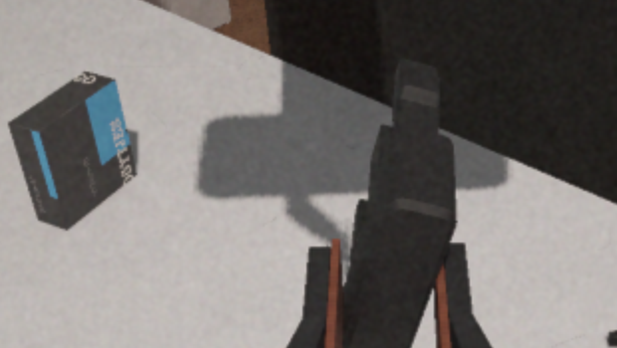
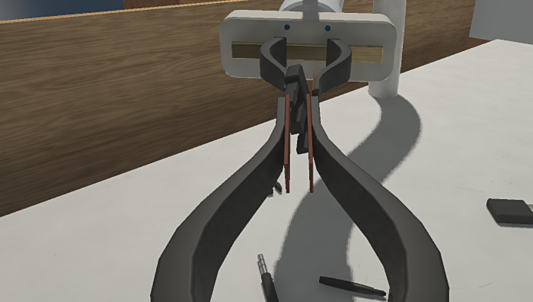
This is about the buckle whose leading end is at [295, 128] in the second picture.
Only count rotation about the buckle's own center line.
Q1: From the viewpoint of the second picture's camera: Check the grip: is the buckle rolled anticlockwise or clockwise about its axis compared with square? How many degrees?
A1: 17° anticlockwise
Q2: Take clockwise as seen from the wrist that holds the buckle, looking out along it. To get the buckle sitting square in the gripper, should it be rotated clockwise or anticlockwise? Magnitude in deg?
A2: 17° anticlockwise
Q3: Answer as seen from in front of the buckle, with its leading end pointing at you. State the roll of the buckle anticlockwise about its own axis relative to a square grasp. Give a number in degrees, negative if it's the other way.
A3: 17
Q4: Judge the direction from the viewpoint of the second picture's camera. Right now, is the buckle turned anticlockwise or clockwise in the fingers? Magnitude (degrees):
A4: 17° anticlockwise
